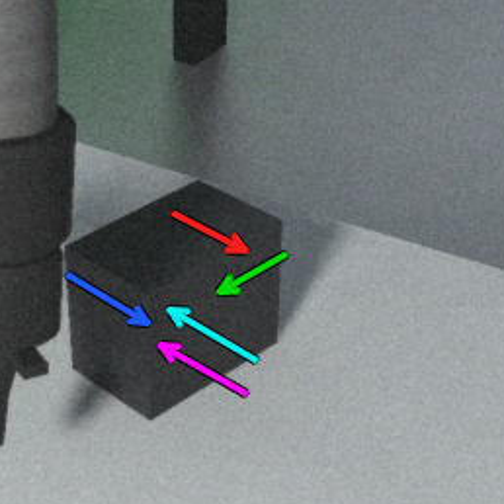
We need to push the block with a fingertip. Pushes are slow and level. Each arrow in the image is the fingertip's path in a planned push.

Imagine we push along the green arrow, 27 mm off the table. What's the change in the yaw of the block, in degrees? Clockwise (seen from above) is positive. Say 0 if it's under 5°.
0

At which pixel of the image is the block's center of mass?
[174, 296]

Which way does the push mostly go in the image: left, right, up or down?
left

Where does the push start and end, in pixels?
From [284, 254] to [219, 291]
